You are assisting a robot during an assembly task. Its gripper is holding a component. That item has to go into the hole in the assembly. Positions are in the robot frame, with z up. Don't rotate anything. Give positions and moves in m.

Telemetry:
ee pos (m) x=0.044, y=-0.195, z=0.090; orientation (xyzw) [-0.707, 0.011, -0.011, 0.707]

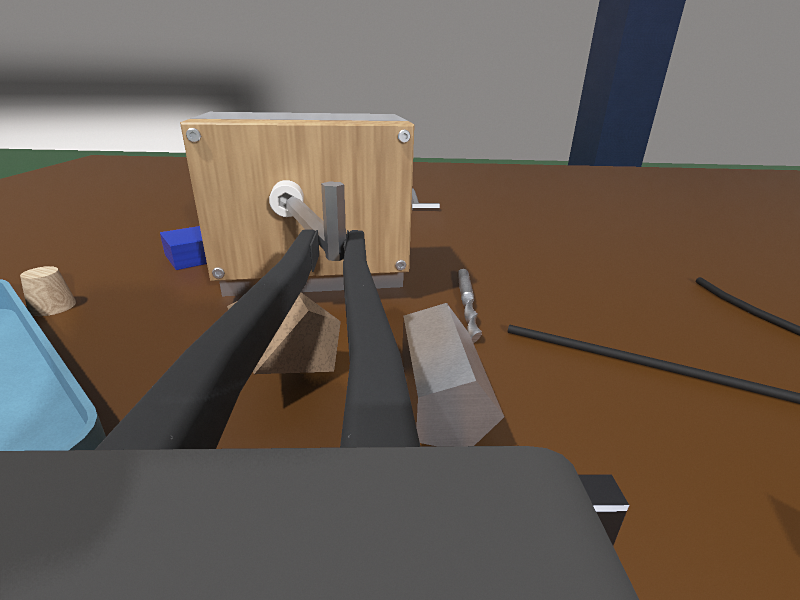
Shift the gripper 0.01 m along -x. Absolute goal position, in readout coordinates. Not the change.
x=0.034, y=-0.195, z=0.090
